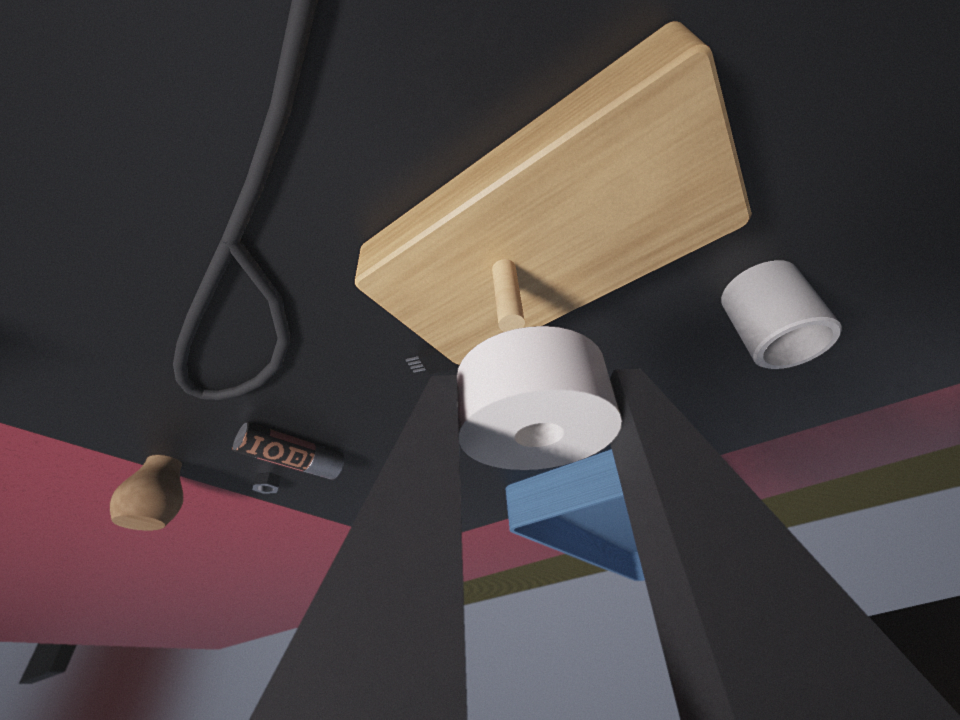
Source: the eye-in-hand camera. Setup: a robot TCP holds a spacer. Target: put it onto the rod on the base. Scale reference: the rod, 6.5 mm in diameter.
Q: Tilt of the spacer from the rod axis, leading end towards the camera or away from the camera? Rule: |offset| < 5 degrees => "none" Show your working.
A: If it were straight, the spacer would be seen about 54° from end-on
It's seen about 54° from end-on
Its tail end leans 54 - 54 = 0°
Answer: none

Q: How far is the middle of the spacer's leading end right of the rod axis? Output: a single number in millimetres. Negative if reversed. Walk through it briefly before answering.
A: Leading end at (529, 374), rod at (511, 323)
Gap along the axis ≈ 19.7 mm
Pushed straight on, it lands at (519, 308)
Its miss has a component of 9.9 px right
Scale that way ≈ 4.14 px/mm
Offset = 9.9 / 4.14 = 2.4 mm
Answer: 2.4

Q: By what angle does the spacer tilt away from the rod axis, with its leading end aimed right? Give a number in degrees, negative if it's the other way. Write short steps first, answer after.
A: Leading end at (529, 374)
10 mm back along its center line: (536, 416)
If it were straight, that would be at (536, 415)
The difference has a component of 0.3 px left
At about 5.14 px/mm, that's 0.3 / 5.14 = 0.1 mm
Its tail end leans asin(0.1 / 10) = 1° that way, so its leading end points right
Answer: 1

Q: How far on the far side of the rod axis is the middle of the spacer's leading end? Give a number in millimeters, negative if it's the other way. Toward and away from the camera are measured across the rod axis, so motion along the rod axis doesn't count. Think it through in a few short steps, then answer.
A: Leading end at (529, 374), rod at (511, 323)
Gap along the axis ≈ 19.7 mm
Pushed straight on, it lands at (519, 308)
Its miss has a component of 13.9 px towards the camera
Scale that way ≈ 2.86 px/mm
Offset = 13.9 / 2.86 = 4.9 mm
Answer: -4.9

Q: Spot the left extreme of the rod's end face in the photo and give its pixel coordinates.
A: (498, 325)

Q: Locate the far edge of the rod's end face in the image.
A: (513, 332)

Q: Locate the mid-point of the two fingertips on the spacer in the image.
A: (532, 387)

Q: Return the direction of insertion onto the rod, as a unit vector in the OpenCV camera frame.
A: [-0.06, -0.78, 0.62]

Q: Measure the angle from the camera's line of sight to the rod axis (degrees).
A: 47

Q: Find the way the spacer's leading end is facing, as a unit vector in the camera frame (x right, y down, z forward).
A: [-0.05, -0.78, 0.62]

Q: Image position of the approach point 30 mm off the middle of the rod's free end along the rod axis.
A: (526, 430)
